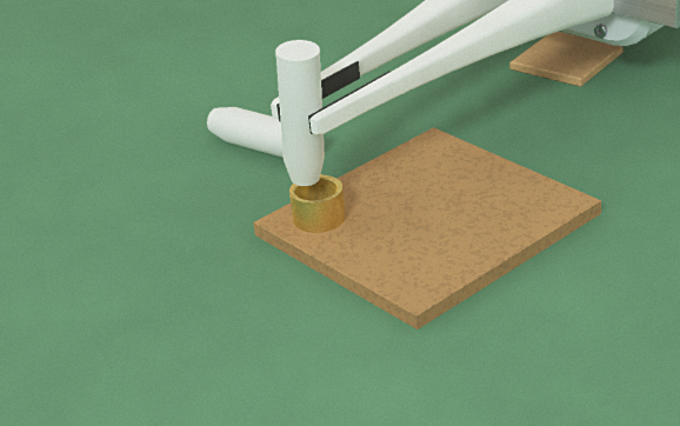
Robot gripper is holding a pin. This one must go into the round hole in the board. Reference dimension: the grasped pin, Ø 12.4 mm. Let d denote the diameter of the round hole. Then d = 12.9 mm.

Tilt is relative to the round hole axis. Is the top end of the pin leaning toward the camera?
Yes
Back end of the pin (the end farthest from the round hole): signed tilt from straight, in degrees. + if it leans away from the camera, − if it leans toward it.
-3°
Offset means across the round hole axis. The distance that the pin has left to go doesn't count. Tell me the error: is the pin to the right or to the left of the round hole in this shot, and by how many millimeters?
To the left, 2.9 millimeters
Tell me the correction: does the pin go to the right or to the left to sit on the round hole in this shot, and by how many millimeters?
To the right, 2.9 millimeters
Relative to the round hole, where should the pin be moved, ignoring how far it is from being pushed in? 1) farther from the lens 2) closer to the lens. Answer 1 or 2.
2
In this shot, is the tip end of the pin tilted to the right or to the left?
It's tilted to the left.
